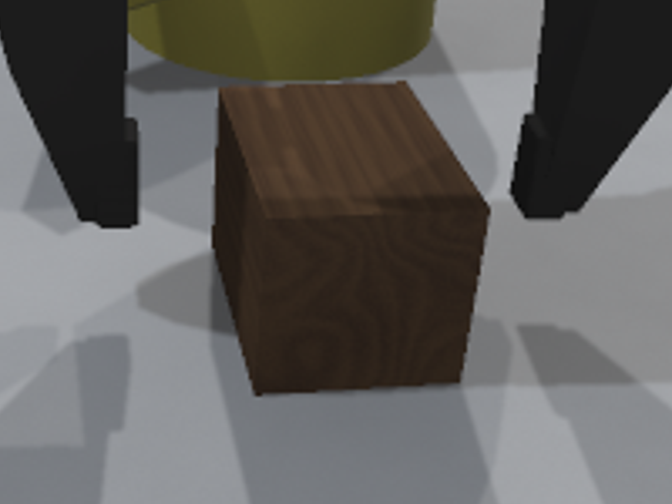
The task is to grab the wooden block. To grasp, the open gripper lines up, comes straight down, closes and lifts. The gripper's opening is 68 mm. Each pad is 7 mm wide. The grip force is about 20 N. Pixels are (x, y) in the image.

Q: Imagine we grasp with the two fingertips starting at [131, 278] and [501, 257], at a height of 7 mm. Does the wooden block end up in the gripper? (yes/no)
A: yes
